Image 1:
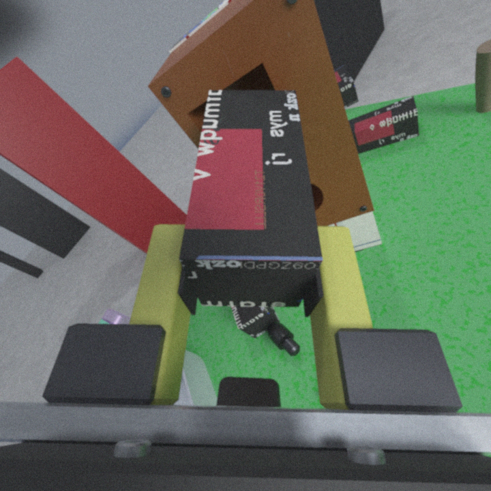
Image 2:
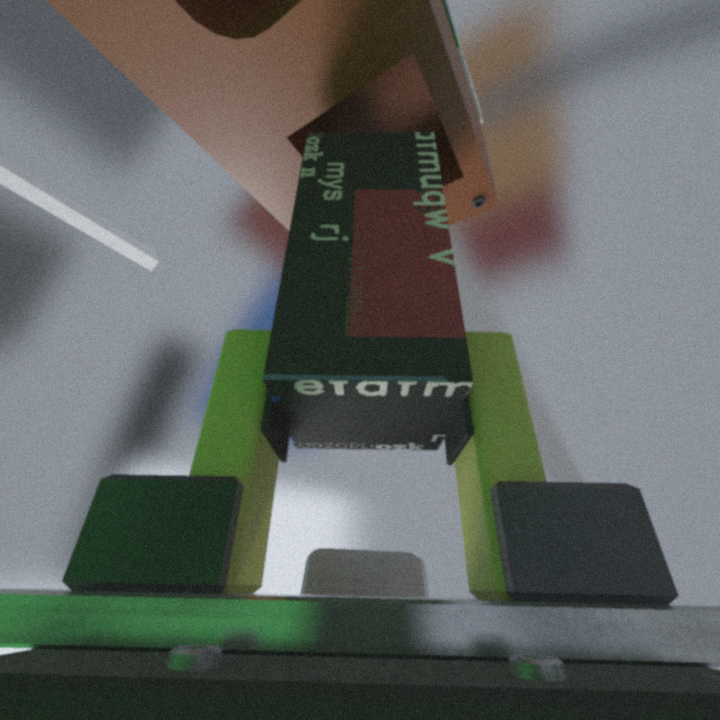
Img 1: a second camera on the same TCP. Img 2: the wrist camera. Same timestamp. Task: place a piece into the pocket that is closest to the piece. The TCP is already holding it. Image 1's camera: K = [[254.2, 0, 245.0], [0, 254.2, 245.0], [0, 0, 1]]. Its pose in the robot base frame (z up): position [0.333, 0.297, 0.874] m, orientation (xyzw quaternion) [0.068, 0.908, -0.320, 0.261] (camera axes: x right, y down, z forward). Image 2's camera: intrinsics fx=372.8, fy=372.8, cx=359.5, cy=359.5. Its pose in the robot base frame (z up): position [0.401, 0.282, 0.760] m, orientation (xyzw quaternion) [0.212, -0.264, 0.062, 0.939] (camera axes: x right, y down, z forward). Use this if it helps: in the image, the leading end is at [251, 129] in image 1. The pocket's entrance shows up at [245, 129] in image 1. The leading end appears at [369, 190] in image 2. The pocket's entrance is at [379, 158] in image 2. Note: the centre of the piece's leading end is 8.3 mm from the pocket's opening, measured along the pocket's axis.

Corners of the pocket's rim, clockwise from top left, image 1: [186, 114], [262, 62], [300, 143], [233, 176]
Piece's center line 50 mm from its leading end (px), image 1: [250, 222]
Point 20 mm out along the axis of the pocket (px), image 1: [243, 153]
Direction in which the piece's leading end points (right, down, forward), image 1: [0.02, -0.85, 0.53]
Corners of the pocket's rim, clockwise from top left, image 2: [286, 137], [412, 52], [464, 176], [358, 226]
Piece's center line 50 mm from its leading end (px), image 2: [367, 326]
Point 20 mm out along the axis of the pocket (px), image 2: [381, 207]
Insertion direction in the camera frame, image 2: [0.00, -0.90, 0.43]
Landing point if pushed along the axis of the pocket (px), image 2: [369, 171]
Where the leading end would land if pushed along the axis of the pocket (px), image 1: [252, 120]
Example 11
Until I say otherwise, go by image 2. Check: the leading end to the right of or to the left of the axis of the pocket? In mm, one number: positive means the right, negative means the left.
-3.3
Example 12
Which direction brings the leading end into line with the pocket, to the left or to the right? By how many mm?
Right, 3.3 mm
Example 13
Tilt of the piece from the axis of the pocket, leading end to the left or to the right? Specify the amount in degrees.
Right, 1°
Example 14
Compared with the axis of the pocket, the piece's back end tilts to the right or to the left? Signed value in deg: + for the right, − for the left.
-1
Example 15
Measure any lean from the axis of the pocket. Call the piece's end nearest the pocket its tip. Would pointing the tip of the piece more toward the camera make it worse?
No
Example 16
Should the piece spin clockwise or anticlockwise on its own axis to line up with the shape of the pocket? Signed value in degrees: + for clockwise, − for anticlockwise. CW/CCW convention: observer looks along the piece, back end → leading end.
-31
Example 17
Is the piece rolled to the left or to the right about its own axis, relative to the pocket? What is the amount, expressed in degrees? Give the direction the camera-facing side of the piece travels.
Right, 31°
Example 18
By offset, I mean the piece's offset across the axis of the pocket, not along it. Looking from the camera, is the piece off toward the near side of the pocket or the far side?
Far side
